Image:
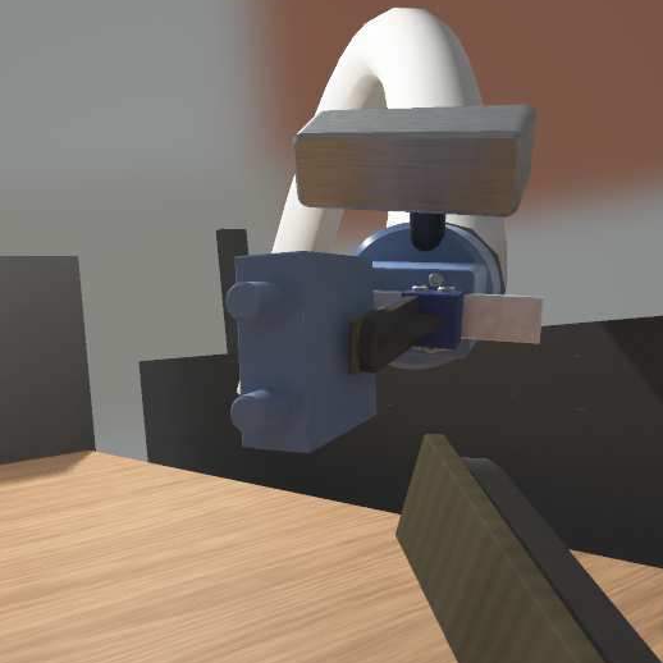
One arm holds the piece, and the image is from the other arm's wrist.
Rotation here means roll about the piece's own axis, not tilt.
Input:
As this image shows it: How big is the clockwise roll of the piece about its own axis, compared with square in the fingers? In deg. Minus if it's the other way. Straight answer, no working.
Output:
-5
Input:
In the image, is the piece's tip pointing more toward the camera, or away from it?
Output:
toward
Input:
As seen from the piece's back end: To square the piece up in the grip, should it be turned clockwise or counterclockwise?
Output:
counterclockwise
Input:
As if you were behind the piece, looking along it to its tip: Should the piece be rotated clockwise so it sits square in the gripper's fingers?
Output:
no
